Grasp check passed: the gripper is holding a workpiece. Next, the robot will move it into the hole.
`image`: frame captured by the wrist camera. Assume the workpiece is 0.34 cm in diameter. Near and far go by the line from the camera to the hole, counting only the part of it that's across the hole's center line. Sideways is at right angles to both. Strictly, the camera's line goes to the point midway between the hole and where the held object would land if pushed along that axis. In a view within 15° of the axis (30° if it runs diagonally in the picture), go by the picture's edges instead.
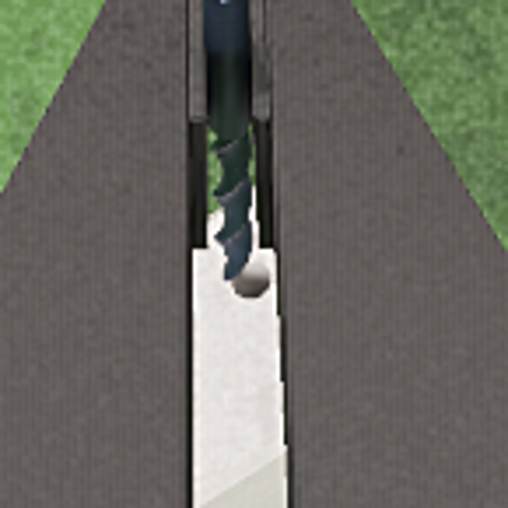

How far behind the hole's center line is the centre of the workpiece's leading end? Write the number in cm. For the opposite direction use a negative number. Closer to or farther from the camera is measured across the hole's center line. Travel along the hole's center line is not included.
-0.19
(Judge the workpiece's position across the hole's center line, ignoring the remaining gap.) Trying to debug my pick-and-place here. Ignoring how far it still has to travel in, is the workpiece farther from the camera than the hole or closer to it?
Closer
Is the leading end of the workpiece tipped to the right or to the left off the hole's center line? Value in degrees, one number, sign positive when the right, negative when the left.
-10
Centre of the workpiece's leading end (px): [234, 264]
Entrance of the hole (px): [251, 280]
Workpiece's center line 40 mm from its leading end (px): [227, 38]
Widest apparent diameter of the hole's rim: 41 px
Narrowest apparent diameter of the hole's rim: 38 px
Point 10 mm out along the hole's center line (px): [227, 233]
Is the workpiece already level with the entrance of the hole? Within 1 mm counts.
No
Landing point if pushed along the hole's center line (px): [253, 302]
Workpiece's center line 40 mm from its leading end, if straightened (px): [121, 45]
